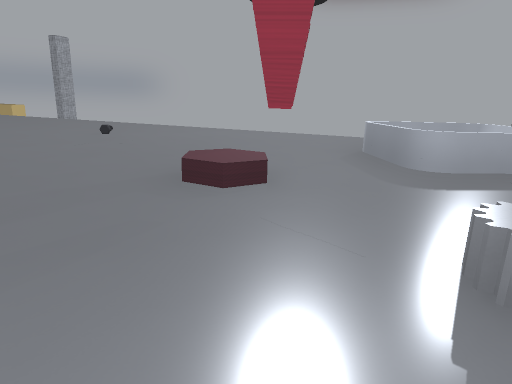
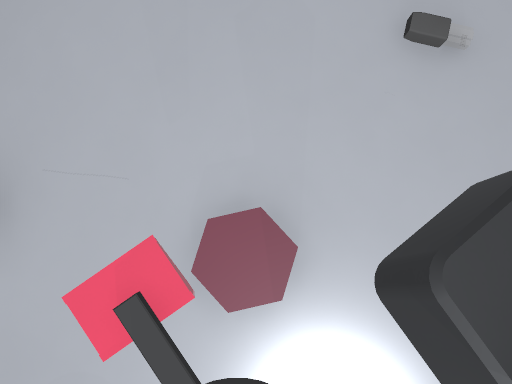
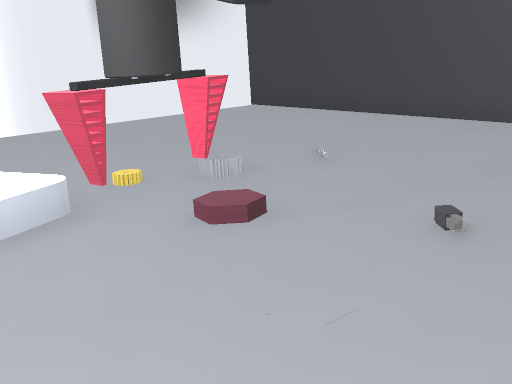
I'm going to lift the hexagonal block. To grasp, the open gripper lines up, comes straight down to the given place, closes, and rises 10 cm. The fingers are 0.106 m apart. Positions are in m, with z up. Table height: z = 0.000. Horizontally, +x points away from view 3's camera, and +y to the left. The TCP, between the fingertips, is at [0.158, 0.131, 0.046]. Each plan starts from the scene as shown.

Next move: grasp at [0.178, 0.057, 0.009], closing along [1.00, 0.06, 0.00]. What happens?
It's held firmly, and lifts cleanly.

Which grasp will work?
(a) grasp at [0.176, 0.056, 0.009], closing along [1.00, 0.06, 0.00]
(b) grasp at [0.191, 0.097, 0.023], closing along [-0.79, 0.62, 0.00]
(a)

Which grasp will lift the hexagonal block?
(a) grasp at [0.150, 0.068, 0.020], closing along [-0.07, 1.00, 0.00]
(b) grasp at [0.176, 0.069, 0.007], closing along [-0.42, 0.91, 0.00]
(b)

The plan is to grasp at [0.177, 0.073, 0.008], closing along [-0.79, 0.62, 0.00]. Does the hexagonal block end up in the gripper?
Yes.

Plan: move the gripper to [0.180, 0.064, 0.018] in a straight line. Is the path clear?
Yes

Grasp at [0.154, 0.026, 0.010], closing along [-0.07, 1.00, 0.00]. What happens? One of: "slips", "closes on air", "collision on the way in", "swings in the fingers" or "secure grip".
collision on the way in

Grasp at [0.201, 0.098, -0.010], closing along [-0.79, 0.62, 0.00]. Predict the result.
A finger hits the table on the way in.

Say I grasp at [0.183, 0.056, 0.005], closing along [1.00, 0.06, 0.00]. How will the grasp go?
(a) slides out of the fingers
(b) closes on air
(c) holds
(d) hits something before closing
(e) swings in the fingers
c

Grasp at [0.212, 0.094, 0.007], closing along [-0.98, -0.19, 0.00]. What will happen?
A finger hits the hexagonal block on the way in.

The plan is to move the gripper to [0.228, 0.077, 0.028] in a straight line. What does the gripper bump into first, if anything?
Nothing
